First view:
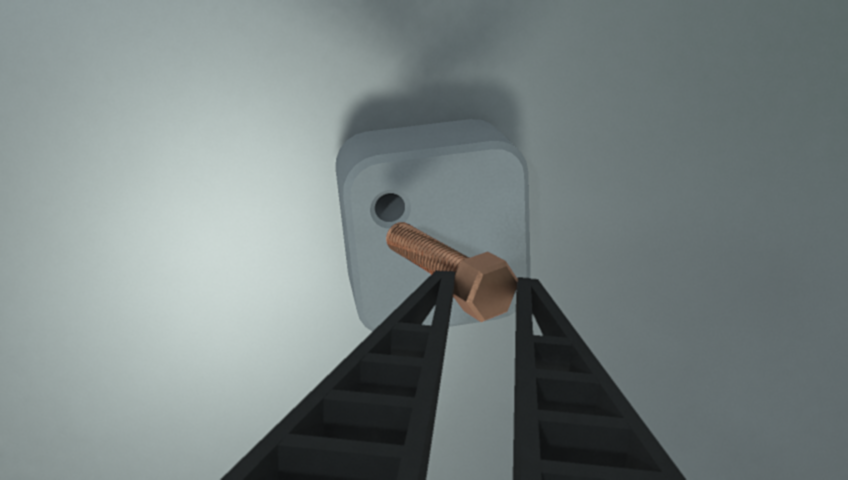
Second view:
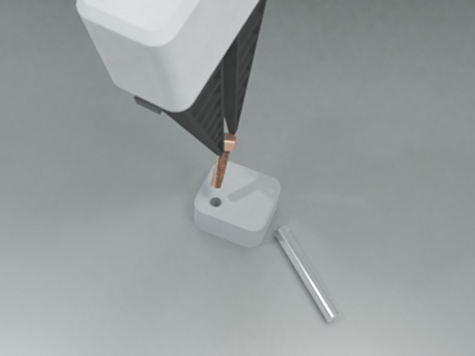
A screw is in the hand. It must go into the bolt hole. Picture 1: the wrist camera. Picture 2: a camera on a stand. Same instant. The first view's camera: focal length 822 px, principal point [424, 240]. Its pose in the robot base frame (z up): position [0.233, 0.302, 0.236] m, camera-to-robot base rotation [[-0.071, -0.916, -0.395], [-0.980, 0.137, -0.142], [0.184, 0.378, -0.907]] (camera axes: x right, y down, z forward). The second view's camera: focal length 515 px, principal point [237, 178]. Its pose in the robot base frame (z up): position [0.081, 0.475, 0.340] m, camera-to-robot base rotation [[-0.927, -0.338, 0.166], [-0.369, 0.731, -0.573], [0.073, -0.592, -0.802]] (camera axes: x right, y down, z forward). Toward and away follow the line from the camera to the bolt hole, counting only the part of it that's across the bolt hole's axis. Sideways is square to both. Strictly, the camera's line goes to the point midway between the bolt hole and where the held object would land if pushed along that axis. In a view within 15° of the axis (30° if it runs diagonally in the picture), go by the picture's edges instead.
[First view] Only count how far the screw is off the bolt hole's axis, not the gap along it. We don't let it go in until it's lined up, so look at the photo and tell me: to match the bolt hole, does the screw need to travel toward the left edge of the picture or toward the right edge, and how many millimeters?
Toward the right edge, 0.8 mm
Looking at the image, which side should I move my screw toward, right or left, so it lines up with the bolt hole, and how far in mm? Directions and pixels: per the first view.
Right, 0.8 mm
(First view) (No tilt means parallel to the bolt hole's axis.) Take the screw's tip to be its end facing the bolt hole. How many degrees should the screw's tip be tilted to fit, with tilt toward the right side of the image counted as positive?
21°
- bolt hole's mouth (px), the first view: [390, 209]
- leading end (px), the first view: [398, 236]
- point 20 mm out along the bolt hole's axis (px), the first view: [402, 236]
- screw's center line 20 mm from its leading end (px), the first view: [443, 262]
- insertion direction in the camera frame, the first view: [-0.18, -0.38, 0.91]
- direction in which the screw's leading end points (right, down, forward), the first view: [-0.55, -0.31, 0.78]
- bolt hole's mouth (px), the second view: [215, 200]
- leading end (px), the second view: [215, 185]
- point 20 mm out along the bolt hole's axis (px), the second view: [216, 185]
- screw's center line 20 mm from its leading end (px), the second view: [221, 161]
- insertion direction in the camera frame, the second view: [-0.07, 0.59, 0.80]
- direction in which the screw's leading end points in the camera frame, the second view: [-0.22, 0.82, 0.53]
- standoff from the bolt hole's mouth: 20.1 mm
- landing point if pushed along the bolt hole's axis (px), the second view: [214, 201]
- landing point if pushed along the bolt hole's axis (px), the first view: [387, 208]
